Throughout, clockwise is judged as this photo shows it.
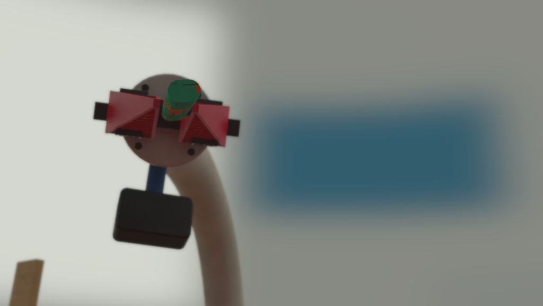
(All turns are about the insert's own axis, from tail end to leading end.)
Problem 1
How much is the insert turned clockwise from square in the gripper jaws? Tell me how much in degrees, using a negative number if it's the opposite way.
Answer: -10.8
